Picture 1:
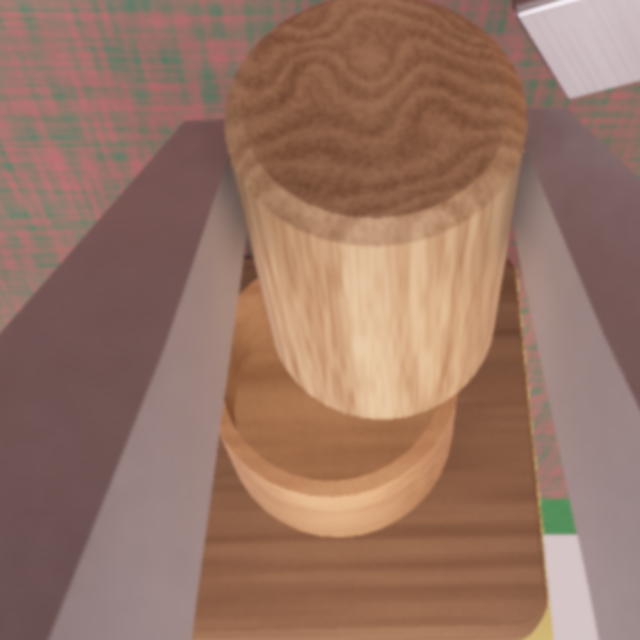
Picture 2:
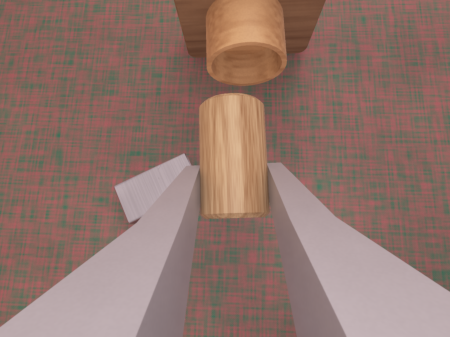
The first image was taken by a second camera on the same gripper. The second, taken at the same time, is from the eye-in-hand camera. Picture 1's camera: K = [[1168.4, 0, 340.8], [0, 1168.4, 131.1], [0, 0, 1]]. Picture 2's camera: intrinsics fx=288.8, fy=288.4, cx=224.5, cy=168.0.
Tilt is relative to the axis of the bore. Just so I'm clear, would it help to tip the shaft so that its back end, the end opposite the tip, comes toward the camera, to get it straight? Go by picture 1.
Yes
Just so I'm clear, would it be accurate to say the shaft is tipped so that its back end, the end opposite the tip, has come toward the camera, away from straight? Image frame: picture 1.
No
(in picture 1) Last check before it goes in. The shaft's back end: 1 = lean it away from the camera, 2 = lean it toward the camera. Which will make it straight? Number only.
2
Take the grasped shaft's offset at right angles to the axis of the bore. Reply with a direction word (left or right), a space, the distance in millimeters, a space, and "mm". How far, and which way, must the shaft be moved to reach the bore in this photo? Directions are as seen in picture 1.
left 8 mm
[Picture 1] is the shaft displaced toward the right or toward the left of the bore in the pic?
toward the right
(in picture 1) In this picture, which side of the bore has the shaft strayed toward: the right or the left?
It has strayed toward the right.
